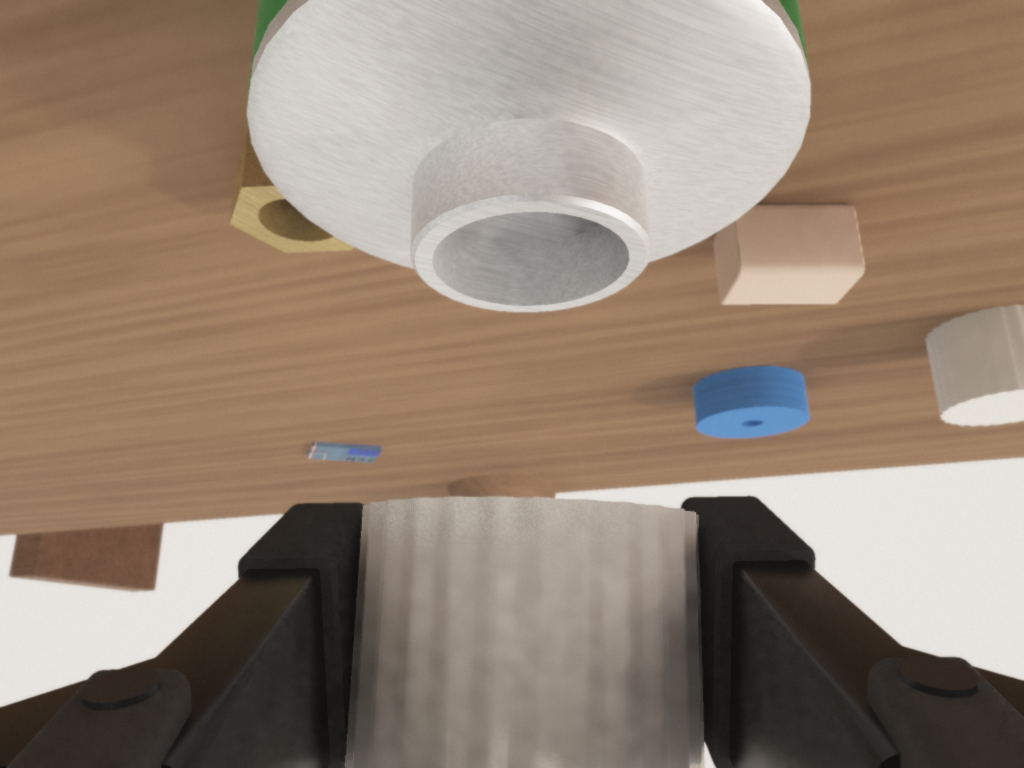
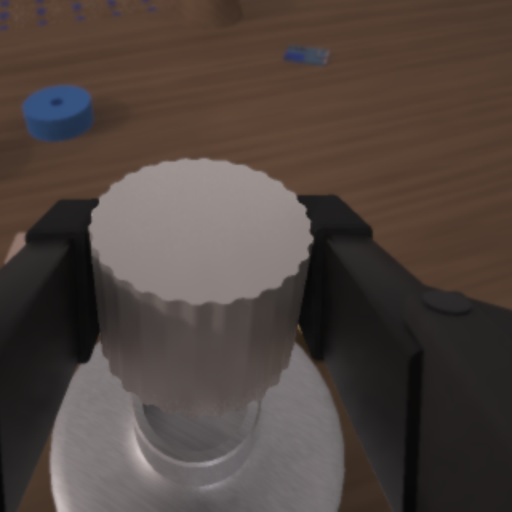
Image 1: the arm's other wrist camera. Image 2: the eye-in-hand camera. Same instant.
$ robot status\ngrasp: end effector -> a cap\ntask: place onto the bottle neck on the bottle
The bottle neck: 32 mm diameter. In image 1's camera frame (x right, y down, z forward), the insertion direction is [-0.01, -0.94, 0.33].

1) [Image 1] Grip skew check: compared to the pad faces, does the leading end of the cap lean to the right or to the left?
right

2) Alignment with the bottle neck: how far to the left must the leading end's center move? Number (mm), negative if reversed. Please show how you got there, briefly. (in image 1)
Leading end at (529, 513), bottle neck at (530, 264)
Gap along the axis ≈ 34.1 mm
Pushed straight on, it lands at (524, 249)
Its miss has a component of 5.9 px to the left
Scale that way ≈ 7.63 px/mm
Offset = 5.9 / 7.63 = 0.8 mm
Answer: -0.8

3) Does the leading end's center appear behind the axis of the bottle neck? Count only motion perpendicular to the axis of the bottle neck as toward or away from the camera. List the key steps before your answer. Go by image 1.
Image 1: leading end at (529, 513), bottle neck at (530, 264)
Image 2: leading end at (197, 322), bottle neck at (195, 391)
Let g be the gap along the axis, d the offset away from image 1's camera, and s the offset to the right in image 1
s ≈ -0.8 mm
In image 1 it looks 28.3 mm out along the axis: 0.88 g + 0.47 d = 28.3
In image 2 it looks 12.0 mm out along the axis: 0.45 g + 0.89 d + 0.01 s = 12.0
Solving: g = 34.2 mm, d = -3.8 mm
Answer: no

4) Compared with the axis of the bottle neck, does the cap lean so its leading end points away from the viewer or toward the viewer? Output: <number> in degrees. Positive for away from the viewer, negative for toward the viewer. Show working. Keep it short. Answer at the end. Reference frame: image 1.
If it were straight, the cap would be seen about 80° from end-on
It's seen about 85° from end-on
Its tail end leans 85 - 80 = 5° away from the viewer, so its leading end points toward the viewer
Answer: -5

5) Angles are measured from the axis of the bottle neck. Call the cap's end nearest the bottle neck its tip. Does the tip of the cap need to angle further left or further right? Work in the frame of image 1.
Further left

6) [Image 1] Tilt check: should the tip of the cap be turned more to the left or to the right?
left
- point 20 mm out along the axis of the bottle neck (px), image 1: (533, 406)
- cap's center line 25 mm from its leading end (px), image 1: (524, 747)
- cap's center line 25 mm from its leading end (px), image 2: (200, 223)
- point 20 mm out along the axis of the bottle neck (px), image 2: (194, 344)
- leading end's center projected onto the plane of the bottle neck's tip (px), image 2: (199, 408)

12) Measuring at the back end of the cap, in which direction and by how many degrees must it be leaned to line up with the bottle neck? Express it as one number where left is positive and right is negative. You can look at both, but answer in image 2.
+2°

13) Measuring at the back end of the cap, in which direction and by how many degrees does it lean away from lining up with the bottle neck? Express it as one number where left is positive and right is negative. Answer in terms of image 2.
-2°
